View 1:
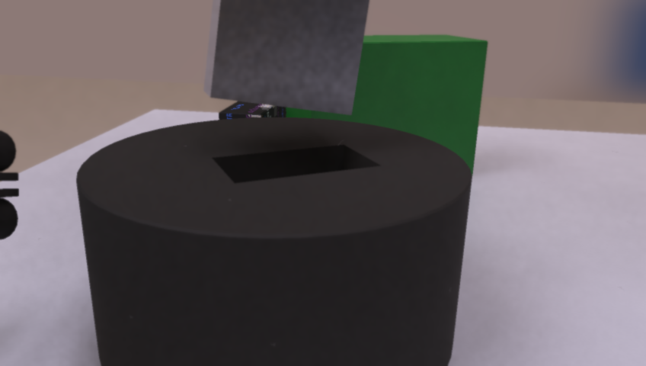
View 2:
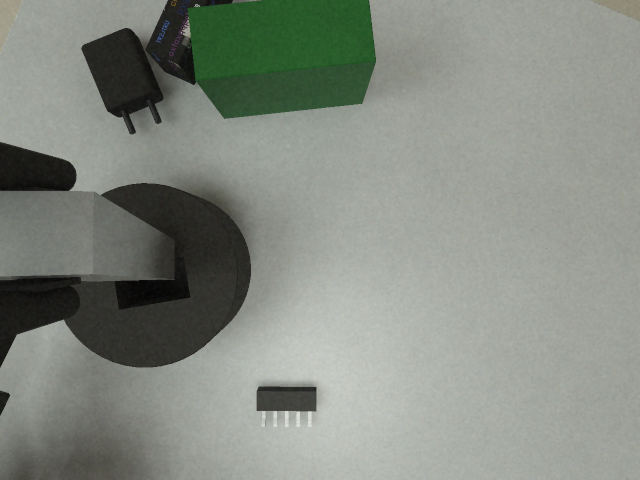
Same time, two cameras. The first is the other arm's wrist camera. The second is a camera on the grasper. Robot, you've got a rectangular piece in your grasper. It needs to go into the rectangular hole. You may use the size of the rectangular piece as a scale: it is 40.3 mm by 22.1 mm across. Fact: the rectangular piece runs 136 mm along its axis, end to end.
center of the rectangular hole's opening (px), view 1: [295, 161]
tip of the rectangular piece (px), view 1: [275, 102]
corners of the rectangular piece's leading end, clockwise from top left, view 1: [203, 90], [329, 106], [351, 115], [210, 97]
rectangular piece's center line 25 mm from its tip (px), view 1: [286, 15]
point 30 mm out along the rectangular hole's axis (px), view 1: [296, 53]
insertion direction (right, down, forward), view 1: [-0.02, 0.94, 0.33]
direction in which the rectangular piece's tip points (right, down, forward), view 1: [-0.15, 0.97, 0.20]
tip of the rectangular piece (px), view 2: [136, 260]
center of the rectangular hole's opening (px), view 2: [151, 283]
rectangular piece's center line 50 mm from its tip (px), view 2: [109, 254]
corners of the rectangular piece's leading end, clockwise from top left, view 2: [98, 241], [174, 239], [174, 279], [97, 281]
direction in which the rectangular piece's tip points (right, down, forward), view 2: [-0.17, 0.10, 0.98]
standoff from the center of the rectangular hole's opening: 14.1 mm
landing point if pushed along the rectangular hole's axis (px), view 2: [146, 259]
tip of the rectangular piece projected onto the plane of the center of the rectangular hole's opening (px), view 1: [276, 148]
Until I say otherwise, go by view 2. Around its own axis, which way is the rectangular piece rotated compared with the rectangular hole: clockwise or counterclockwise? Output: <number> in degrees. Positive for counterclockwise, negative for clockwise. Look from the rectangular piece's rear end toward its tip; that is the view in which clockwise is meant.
-8.4
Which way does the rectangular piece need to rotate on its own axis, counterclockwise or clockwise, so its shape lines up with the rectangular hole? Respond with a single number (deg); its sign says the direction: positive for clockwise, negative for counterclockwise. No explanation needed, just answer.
-8.4
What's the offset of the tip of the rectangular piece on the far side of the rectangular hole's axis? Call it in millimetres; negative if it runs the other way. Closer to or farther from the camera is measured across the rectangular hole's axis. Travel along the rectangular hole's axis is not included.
0.6
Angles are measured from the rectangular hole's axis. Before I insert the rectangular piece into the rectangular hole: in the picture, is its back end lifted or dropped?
Lifted
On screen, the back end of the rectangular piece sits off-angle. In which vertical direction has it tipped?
Up
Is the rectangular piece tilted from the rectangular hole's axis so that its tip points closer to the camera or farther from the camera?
farther
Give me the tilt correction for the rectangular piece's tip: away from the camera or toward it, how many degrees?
Toward the camera, 9.6°
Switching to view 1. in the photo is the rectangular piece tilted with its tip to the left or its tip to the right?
left
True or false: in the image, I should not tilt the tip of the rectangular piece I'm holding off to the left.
True
